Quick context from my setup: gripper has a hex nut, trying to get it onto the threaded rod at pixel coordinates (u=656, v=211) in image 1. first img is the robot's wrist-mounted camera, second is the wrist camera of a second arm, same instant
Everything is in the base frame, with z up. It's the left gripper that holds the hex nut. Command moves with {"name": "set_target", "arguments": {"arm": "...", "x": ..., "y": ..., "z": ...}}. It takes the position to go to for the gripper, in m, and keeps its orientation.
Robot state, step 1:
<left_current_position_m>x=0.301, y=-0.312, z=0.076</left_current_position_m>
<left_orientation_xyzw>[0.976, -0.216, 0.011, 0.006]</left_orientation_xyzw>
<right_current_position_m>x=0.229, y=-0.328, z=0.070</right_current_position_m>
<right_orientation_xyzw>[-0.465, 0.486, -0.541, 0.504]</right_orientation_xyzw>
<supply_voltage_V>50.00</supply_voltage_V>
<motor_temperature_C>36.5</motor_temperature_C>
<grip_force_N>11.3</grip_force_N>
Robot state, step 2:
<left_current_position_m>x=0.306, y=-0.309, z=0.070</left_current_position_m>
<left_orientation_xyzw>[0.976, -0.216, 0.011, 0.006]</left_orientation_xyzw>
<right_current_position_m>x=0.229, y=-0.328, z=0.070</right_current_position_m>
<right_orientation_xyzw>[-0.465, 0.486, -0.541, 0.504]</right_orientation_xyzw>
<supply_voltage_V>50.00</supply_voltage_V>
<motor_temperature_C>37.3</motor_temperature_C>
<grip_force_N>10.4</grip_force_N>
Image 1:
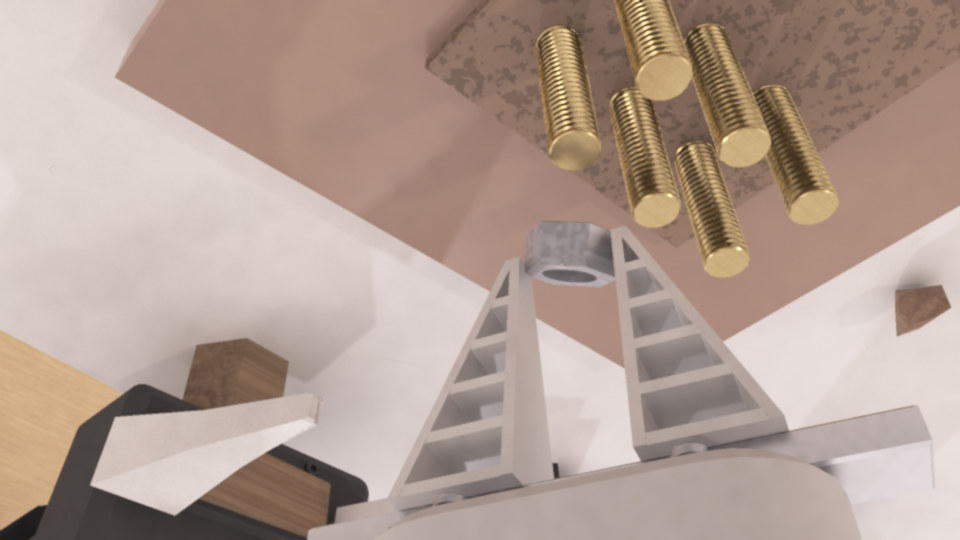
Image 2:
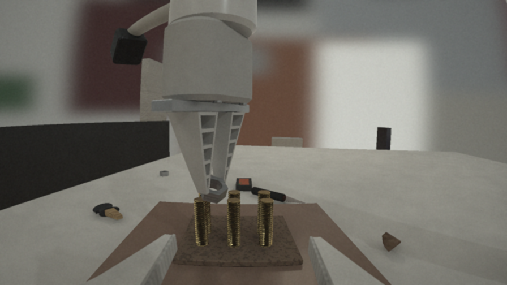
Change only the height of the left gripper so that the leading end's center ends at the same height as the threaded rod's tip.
{"name": "set_target", "arguments": {"arm": "left", "x": 0.306, "y": -0.309, "z": 0.063}}

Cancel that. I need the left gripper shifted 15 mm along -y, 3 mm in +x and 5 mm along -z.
{"name": "set_target", "arguments": {"arm": "left", "x": 0.309, "y": -0.324, "z": 0.065}}
